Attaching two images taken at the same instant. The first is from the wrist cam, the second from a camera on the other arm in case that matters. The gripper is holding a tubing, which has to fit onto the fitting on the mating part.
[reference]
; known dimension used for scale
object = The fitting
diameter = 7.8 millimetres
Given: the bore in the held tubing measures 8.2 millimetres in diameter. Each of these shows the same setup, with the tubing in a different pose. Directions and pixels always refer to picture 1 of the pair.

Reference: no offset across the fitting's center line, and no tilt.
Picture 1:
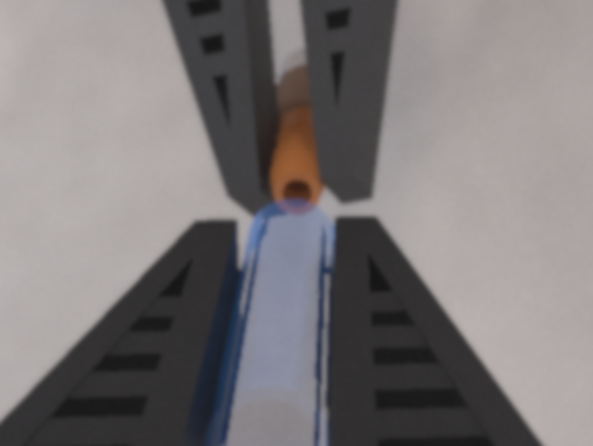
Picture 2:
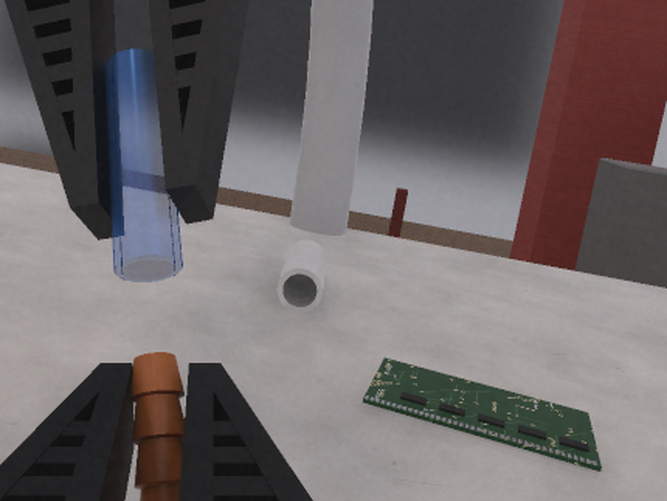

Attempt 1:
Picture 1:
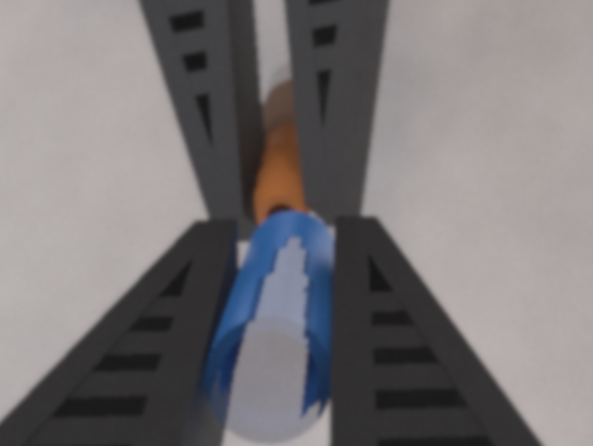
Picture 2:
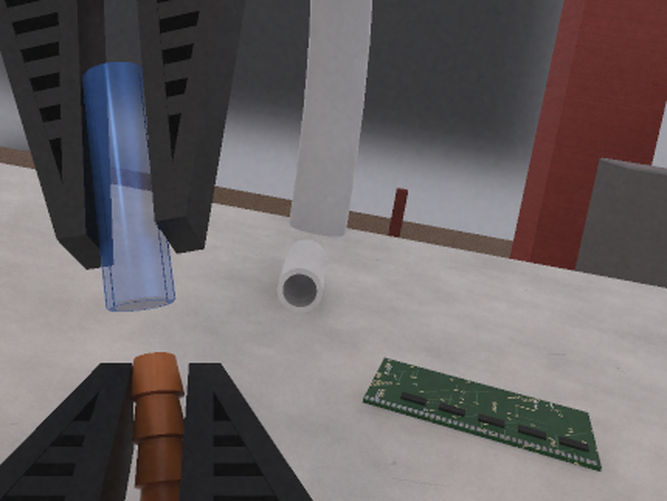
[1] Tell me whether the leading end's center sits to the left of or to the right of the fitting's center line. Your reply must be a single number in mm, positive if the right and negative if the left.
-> 1.8

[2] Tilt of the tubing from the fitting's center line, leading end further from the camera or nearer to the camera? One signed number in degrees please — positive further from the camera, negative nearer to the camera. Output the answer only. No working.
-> 11.0
